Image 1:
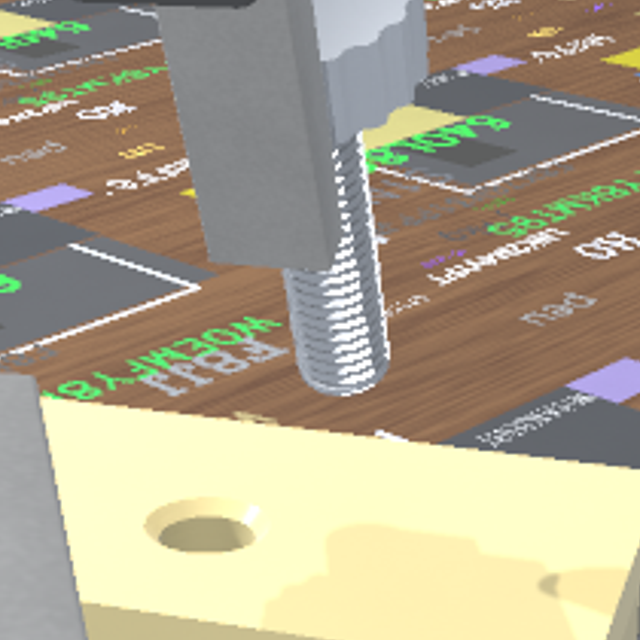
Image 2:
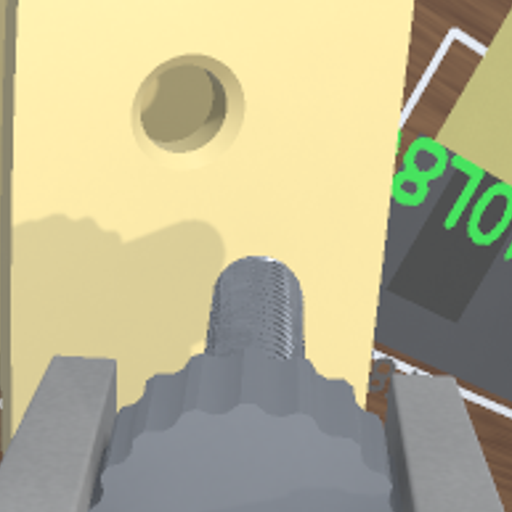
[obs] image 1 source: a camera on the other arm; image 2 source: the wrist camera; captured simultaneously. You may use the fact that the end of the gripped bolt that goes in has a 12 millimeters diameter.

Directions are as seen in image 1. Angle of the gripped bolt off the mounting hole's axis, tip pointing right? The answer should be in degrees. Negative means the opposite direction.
7
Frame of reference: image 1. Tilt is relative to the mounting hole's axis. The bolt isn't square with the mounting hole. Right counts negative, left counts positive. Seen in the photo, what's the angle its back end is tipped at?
7°
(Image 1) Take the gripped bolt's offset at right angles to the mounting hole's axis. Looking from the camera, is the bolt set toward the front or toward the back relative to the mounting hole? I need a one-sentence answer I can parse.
It is set toward the front.
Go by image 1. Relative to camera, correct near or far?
Far
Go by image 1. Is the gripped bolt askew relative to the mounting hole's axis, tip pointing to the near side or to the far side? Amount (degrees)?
Far side, 23 degrees
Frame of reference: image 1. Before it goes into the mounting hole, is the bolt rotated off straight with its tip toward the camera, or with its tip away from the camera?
It's rotated with its tip away from the camera.
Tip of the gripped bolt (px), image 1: [344, 365]
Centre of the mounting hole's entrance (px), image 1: [207, 524]
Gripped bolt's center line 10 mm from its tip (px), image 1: [336, 309]
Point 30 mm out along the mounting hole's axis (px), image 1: [202, 316]
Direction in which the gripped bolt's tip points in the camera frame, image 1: [0.18, 0.72, 0.67]
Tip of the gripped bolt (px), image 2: [257, 295]
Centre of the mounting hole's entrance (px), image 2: [188, 112]
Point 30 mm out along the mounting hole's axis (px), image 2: [270, 174]
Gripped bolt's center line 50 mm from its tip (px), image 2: [247, 493]
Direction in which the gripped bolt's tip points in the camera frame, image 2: [-0.06, -0.40, 0.91]
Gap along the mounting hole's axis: 24.4 mm
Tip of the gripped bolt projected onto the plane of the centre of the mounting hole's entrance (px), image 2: [194, 233]
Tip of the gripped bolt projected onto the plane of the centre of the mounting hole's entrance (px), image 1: [343, 535]
